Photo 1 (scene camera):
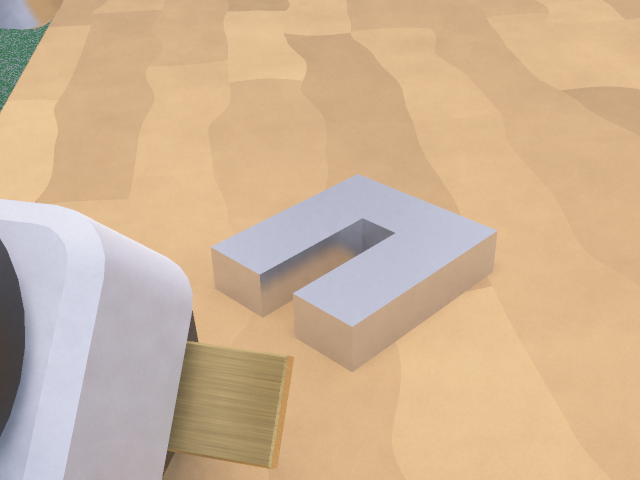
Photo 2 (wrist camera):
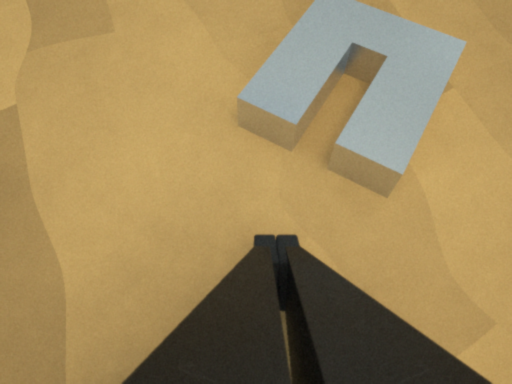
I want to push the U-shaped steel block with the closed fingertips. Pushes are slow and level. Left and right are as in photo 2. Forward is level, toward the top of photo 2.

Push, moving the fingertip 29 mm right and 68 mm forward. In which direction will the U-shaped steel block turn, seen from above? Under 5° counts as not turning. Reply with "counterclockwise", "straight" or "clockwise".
straight

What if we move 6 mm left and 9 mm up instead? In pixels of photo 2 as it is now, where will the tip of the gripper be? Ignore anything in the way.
(258, 248)

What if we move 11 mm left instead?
(242, 256)
